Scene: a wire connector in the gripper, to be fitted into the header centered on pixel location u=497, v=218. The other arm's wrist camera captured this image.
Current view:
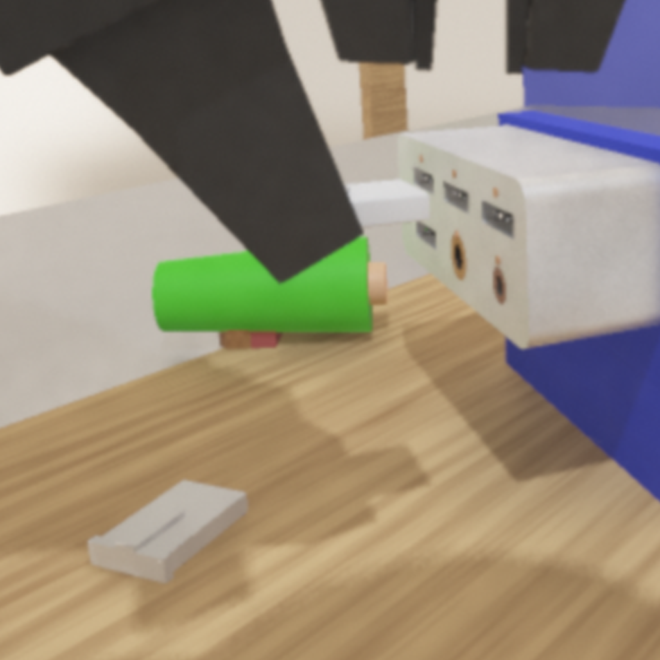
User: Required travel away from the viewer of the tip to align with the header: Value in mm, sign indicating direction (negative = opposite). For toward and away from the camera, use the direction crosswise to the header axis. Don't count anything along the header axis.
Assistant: 15.6
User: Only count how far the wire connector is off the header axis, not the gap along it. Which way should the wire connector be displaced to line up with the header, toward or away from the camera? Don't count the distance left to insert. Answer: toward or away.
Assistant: away
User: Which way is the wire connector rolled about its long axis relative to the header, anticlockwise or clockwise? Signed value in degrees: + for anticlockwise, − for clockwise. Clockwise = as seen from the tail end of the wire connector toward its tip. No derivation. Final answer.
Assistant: 1
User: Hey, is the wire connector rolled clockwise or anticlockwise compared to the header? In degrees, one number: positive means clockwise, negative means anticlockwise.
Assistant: -1
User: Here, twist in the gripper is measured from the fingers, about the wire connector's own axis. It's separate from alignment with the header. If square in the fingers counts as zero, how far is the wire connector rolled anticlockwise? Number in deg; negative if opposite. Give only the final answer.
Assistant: 10
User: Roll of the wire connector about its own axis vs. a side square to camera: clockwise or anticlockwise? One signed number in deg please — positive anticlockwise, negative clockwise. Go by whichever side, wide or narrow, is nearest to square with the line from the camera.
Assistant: -11
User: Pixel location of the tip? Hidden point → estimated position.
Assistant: [415, 198]
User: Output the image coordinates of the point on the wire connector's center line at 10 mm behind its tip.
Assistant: [357, 204]
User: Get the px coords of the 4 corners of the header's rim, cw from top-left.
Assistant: [481, 198], [513, 214], [514, 240], [482, 222]
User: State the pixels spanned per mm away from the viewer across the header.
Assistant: 1.8
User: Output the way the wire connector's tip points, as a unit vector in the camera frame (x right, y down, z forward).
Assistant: [0.93, -0.11, 0.36]
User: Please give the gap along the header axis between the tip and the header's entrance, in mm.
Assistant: 20.4
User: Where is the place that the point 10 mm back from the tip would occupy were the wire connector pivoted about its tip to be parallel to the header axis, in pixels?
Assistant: [357, 204]
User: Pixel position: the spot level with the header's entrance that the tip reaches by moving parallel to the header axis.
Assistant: [524, 187]
